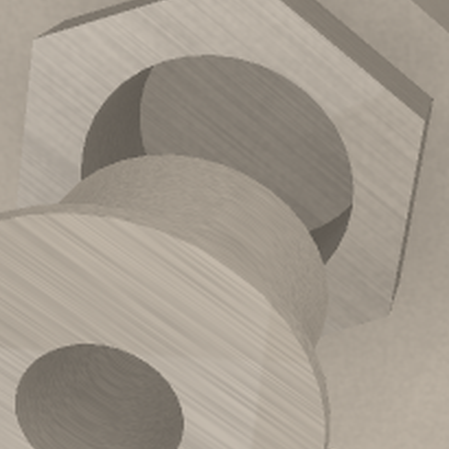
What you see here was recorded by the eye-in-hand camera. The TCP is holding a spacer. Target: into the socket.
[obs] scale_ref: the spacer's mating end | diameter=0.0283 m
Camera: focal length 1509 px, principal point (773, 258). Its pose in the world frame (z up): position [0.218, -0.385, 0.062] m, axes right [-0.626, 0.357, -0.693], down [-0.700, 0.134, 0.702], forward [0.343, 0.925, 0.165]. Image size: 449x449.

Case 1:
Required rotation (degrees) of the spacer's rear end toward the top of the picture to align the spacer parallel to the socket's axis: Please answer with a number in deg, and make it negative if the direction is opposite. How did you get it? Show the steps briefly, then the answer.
Leading end at (186, 284)
20 mm back along its center line: (119, 384)
If it were straight, that would be at (131, 364)
The difference has a component of 20.9 px toward the bottom of the picture
At about 10.36 px/mm, that's 20.9 / 10.36 = 2.0 mm
Its rear end leans asin(2.0 / 20) = 6° that way, so its leading end points toward the top of the picture
=> 6
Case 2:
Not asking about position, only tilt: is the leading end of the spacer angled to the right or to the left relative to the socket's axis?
Right
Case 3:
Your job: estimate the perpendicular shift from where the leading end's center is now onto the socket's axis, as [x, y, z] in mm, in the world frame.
[2.8, -2.3, -4.6]
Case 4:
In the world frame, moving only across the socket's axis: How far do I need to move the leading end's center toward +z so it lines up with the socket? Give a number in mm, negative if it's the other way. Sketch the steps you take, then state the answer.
Move to the right ≈ 0.6 mm, along [-0.55, 0.45, -0.70]
Move toward the bottom of the picture ≈ -5.8 mm, along [-0.54, 0.44, 0.72]
z: 0.6 × -0.7 + -5.8 × 0.72 = -4.6 mm
=> -4.6
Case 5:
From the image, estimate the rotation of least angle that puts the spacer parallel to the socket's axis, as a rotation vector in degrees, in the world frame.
[5, -4, 1]
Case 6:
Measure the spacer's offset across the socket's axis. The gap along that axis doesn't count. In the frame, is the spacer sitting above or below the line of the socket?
Below
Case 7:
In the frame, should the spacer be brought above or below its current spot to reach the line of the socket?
Above
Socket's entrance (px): (219, 183)
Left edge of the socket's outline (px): (82, 188)
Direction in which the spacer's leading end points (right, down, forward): [-0.05, -0.43, 0.90]
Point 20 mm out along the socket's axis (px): (173, 243)
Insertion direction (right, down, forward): [-0.12, -0.34, 0.93]
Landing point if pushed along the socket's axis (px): (220, 234)
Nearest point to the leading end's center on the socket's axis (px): (184, 229)
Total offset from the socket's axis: 5.9 mm
